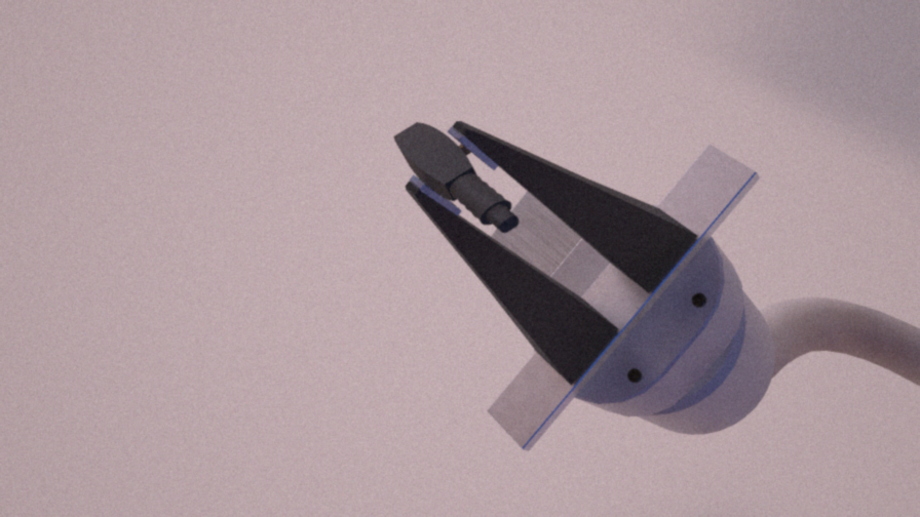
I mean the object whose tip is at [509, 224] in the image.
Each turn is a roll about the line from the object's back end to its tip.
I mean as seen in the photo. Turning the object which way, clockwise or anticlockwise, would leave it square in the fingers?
Anticlockwise

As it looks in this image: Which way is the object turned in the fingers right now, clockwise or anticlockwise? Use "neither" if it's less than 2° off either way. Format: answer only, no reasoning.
Clockwise

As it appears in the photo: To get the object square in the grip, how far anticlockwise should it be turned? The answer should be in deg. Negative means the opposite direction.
21
